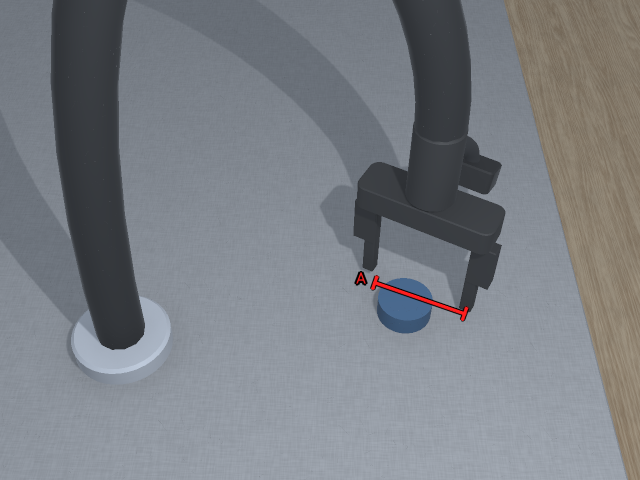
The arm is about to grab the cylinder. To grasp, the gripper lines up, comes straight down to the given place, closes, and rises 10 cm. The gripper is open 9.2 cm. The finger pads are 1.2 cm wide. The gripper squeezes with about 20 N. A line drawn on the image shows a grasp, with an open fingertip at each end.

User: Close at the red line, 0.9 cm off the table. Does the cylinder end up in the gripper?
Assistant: No
